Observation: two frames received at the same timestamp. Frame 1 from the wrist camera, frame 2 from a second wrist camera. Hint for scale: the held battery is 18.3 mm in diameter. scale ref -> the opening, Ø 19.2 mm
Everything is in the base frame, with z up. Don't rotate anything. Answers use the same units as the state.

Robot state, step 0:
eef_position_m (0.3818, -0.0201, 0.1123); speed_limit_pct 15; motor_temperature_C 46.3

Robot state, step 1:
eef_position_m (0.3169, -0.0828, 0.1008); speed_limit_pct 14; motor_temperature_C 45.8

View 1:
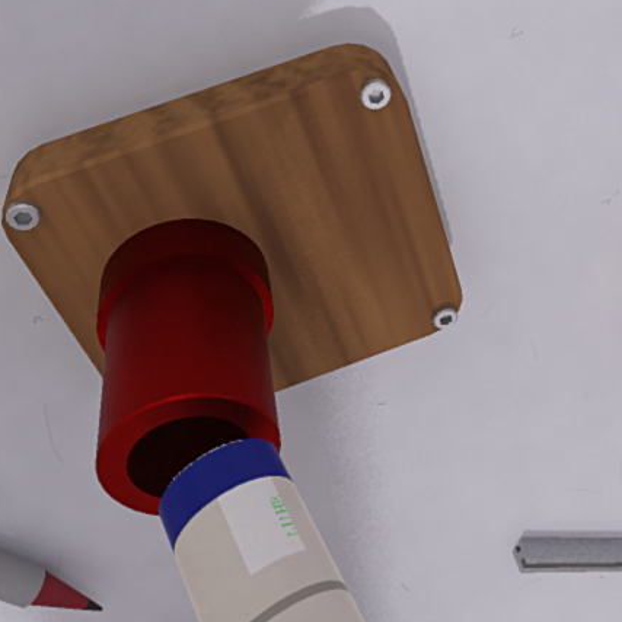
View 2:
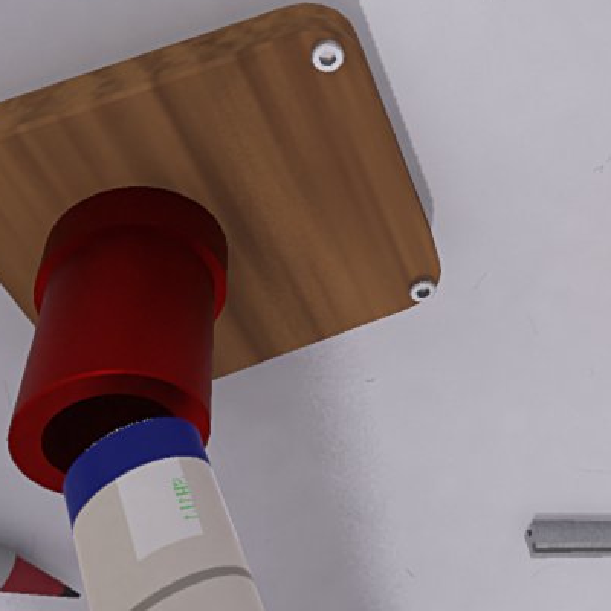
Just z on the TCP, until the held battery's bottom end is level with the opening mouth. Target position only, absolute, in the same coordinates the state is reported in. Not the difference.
(0.3169, -0.0828, 0.0935)
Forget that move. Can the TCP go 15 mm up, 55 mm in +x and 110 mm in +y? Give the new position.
(0.3719, 0.0272, 0.1158)
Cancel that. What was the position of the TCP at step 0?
(0.3818, -0.0201, 0.1123)
